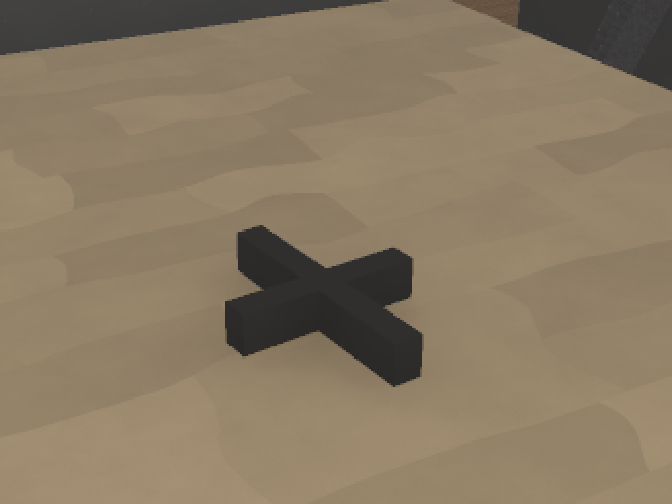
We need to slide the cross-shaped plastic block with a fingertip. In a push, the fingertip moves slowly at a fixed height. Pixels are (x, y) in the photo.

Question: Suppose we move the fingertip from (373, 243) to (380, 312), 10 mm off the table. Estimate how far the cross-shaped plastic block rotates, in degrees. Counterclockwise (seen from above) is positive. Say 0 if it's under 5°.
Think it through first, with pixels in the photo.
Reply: In the photo, it goes mostly down.
The center of mass is at (322, 299).
The push's line passes right of the center of mass.
Pushing down, right of the center of mass, turns it clockwise.
Answer: -41
